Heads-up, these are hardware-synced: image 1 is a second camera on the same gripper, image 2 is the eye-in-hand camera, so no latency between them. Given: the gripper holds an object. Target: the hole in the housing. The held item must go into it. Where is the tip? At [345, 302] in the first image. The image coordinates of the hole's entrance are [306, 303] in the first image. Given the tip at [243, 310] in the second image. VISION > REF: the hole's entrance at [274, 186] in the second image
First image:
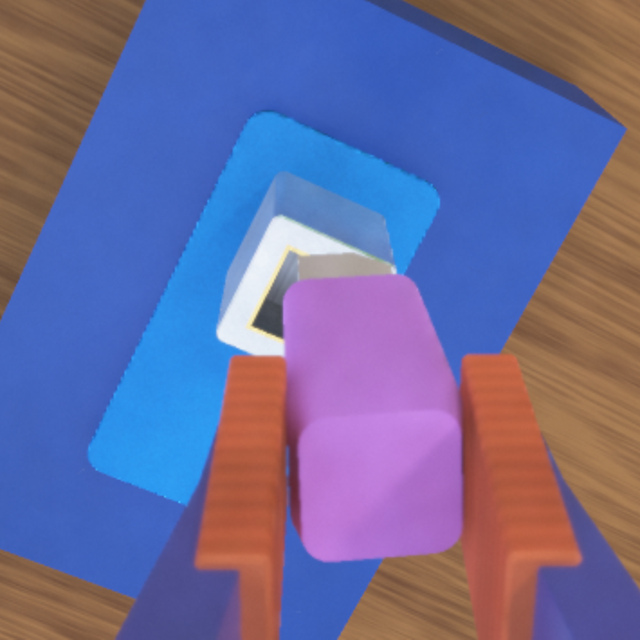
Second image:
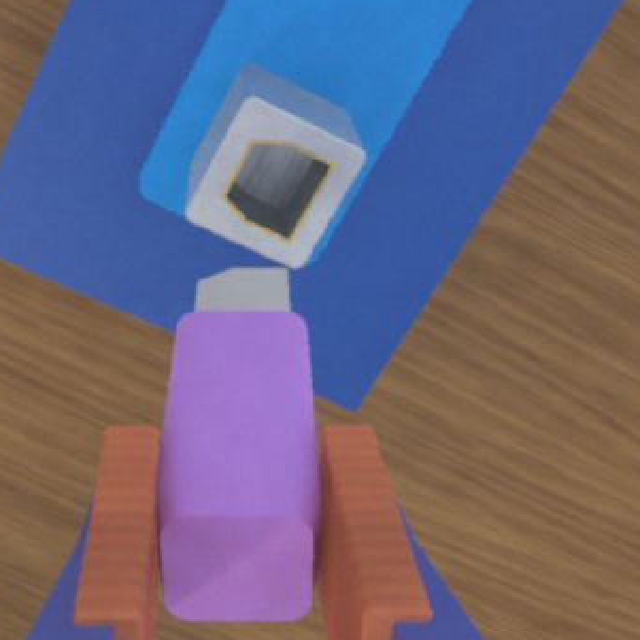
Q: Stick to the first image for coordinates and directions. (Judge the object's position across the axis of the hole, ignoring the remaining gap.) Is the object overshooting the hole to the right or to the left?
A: right

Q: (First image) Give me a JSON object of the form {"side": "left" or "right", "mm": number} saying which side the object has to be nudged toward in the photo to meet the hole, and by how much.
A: {"side": "left", "mm": 6.9}

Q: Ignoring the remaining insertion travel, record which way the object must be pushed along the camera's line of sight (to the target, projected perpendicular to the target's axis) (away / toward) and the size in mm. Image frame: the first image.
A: Away, 12.2 mm

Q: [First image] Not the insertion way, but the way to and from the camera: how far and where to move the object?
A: 12.2 mm farther from the camera

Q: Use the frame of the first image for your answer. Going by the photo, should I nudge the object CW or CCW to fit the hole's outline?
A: Nudge it 27.8° CW.

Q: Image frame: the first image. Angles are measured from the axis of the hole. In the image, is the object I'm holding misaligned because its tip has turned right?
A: No

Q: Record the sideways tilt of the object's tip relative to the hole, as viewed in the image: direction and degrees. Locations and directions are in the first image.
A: Left, 1.9°

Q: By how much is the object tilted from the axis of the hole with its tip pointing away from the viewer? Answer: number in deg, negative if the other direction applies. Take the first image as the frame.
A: 4.4

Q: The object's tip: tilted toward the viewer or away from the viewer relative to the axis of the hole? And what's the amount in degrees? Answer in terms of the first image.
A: away, 4.4°

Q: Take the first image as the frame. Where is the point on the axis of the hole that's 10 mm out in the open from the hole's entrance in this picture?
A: [306, 327]

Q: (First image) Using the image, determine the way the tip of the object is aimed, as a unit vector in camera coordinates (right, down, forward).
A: [-0.09, -0.16, 0.98]

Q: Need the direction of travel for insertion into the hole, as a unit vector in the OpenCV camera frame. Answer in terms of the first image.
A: [-0.06, -0.23, 0.97]

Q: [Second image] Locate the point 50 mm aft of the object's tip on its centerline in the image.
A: [238, 533]

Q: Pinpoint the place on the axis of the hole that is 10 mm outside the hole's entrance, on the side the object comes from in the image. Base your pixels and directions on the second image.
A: [277, 206]

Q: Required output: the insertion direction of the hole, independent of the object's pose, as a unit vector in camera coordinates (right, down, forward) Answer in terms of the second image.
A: [-0.01, -0.36, 0.93]

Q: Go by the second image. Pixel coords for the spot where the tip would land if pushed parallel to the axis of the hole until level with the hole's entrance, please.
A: [240, 245]

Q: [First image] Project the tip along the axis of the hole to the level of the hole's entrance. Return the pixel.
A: [339, 241]
